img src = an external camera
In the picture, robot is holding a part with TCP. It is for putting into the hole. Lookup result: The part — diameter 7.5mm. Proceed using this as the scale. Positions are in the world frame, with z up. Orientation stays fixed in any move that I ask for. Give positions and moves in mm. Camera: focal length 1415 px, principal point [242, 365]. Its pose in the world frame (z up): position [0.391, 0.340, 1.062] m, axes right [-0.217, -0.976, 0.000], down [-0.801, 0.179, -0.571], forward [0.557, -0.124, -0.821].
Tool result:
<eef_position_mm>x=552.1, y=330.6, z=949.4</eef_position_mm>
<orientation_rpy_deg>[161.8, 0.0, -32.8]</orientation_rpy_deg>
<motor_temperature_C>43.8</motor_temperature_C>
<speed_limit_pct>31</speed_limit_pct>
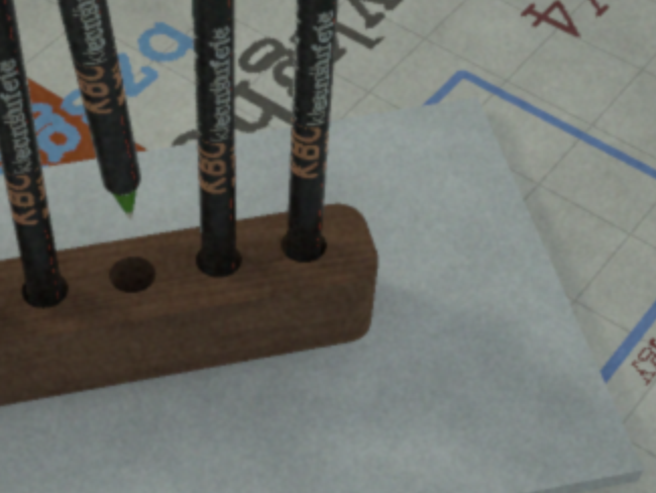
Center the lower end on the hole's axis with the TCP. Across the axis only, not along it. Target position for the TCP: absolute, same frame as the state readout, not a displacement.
x=554.2, y=331.1, z=949.4
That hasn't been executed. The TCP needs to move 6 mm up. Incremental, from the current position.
x=0.0, y=0.0, z=6.0
